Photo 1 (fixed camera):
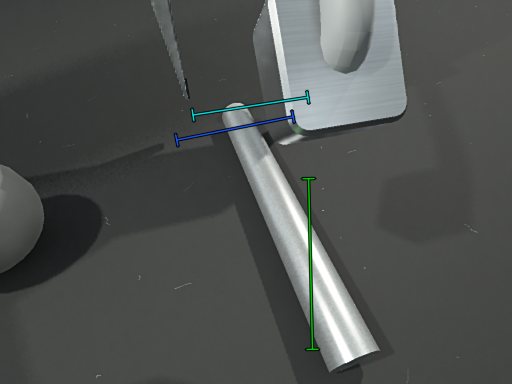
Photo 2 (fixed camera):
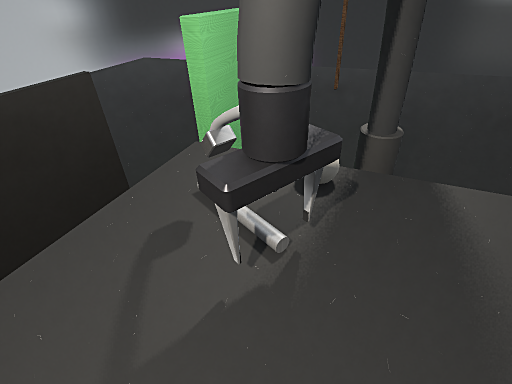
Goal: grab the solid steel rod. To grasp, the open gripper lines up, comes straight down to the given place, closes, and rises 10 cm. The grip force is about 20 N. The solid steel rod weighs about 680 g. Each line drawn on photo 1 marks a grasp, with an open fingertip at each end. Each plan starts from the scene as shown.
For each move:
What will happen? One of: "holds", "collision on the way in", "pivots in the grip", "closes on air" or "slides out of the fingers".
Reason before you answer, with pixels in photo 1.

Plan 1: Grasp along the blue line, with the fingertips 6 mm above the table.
Open fingertips: [176, 140] and [293, 116]
Way in: clear.
The fingers overlap it by 18 mm from their tips.
Width at the pads: 23 mm
Once gripped, the pads press on it head-on.
Weight: about 680 g
Center of mass: [275, 197], 88 mm horizontally from the middle of where it's gripped
That's more twist than the pads can resist.
Answer: pivots in the grip

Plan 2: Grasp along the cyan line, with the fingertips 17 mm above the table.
Open fingertips: [193, 115] and [307, 97]
Way in: clear.
The fingers overlap it by 7 mm from their tips.
They meet a corner or a slope.
That's too steep for friction to hold.
Answer: slides out of the fingers
